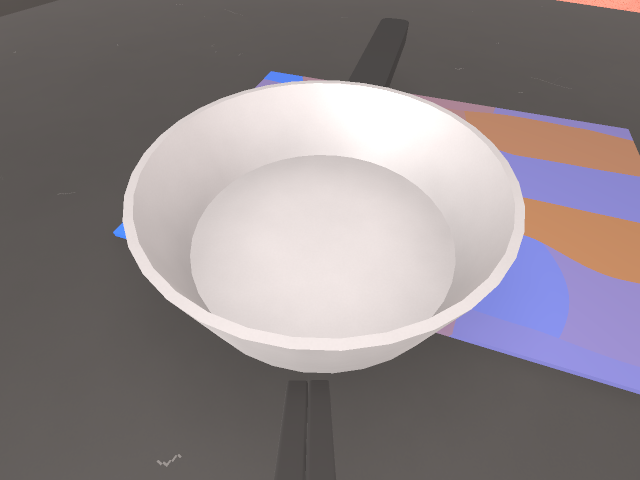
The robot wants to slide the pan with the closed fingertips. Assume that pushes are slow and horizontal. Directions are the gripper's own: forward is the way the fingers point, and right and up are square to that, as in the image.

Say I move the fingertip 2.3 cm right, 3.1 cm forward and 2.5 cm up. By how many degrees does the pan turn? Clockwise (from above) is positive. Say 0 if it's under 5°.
-12

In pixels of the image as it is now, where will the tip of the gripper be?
(373, 286)

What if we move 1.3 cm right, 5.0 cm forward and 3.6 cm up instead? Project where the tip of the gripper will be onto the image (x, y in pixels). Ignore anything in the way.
(340, 246)

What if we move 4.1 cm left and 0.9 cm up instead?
(160, 381)

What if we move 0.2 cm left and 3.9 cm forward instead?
(305, 342)

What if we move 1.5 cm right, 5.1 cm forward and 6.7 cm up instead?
(346, 170)

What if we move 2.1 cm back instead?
(306, 472)

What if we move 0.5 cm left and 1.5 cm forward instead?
(294, 377)
